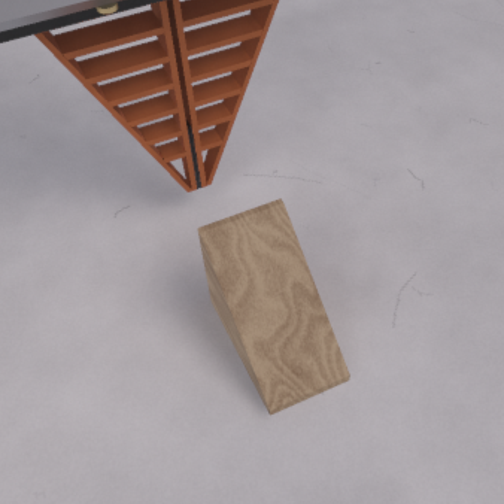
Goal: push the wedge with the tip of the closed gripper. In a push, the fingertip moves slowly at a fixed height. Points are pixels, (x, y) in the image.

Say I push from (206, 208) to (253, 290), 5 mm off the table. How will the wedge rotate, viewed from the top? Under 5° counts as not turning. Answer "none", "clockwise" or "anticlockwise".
none

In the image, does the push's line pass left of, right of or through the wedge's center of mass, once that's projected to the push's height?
Through it

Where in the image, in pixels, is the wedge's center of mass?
(267, 301)

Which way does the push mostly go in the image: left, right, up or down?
down
